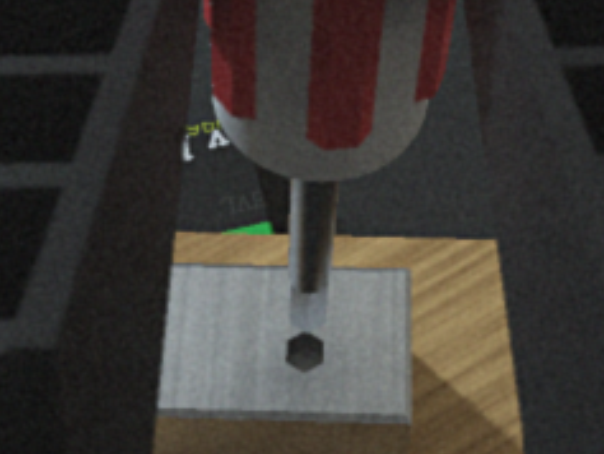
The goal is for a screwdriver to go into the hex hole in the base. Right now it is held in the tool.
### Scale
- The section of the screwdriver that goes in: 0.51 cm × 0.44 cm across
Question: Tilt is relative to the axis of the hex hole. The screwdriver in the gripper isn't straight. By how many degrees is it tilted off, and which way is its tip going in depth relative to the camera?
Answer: 6.4°, tip toward the camera
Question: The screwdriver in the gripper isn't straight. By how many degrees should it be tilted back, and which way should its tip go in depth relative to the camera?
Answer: 6.4°, tip away from the camera
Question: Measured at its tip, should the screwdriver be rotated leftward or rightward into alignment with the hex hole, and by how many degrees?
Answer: Rightward, 3.4°
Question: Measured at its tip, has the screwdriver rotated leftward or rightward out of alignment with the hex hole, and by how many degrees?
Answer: Leftward, 3.4°
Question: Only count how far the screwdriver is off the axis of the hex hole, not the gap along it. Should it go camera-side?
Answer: Yes.
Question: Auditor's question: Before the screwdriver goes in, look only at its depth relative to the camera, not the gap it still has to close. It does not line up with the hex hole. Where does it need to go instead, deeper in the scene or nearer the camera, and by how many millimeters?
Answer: Nearer the camera, 1.3 mm
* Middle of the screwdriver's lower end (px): (307, 314)
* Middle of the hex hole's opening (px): (304, 351)
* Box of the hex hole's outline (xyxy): [285, 331, 323, 372]
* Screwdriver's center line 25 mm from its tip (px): (313, 205)
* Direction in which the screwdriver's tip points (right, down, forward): [-0.04, 0.70, 0.71]
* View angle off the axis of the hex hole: 19.0°
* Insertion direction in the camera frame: [0.01, 0.61, 0.79]
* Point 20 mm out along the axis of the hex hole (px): (300, 291)
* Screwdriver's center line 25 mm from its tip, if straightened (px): (301, 230)
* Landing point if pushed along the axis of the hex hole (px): (308, 341)
